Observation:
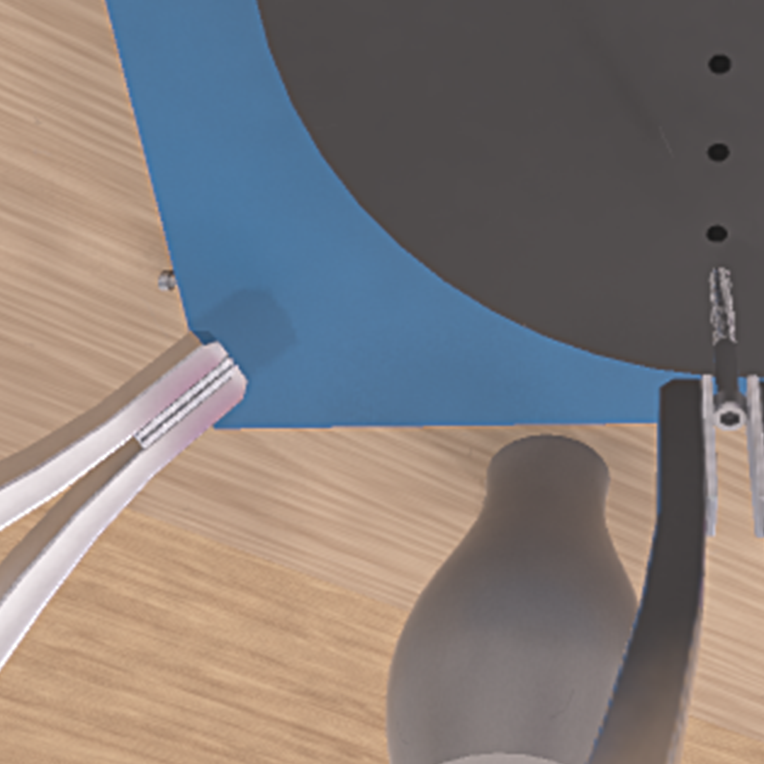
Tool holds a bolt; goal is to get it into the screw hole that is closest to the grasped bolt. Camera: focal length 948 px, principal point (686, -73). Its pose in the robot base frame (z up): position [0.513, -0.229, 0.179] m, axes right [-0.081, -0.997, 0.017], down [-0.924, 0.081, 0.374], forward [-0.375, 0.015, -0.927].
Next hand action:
It's lined up and straight, so slide it straight in.
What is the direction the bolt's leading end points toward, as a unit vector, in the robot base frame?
[0.00, 0.00, -1.00]
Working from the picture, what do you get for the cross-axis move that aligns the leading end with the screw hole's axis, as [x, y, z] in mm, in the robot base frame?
[0.0, 0.0, 0.0]
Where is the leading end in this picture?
(719, 275)
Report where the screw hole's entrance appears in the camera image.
(716, 234)
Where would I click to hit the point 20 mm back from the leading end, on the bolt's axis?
(727, 388)
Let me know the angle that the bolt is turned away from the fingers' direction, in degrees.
0°
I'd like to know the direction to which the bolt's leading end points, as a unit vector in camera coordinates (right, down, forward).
[-0.02, -0.37, 0.93]
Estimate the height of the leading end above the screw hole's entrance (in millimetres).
8.9 mm
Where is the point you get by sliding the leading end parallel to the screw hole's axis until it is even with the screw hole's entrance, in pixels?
(716, 234)
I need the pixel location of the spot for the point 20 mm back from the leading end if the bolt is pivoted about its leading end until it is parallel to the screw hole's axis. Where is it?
(727, 388)
